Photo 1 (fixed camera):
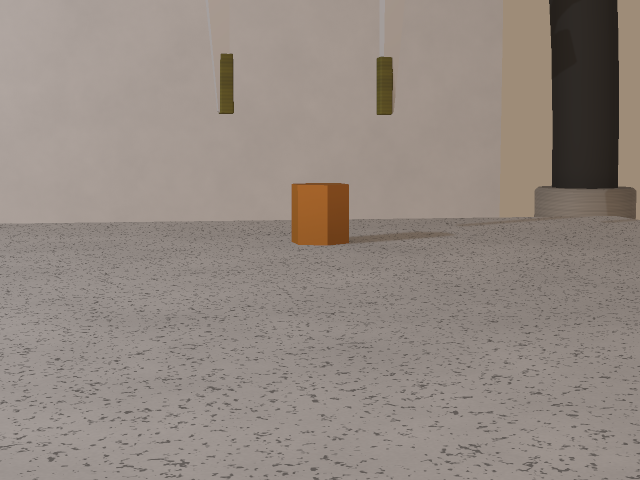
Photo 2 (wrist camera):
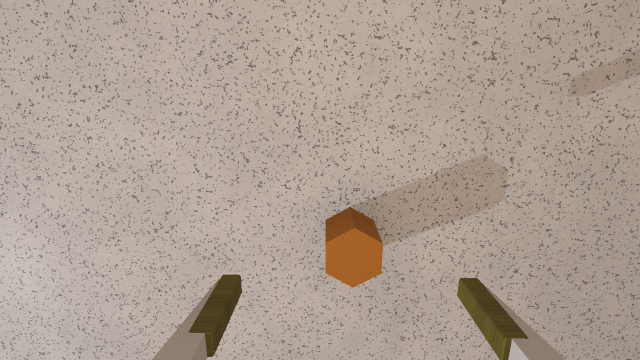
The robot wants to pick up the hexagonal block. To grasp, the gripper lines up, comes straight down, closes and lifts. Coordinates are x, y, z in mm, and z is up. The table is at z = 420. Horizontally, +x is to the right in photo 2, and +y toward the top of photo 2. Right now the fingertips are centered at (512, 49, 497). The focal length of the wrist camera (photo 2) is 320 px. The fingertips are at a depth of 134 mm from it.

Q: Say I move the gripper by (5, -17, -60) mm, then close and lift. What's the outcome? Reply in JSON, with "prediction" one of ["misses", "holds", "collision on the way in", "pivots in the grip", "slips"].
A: {"prediction": "holds"}

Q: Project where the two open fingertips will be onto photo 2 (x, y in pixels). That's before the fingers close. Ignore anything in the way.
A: (277, 254) and (424, 255)

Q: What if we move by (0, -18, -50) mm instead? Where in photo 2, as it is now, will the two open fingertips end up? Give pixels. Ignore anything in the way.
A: (265, 264) and (420, 266)

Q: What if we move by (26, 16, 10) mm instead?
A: (301, 261) and (543, 264)

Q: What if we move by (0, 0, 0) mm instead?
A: (241, 284) and (457, 287)
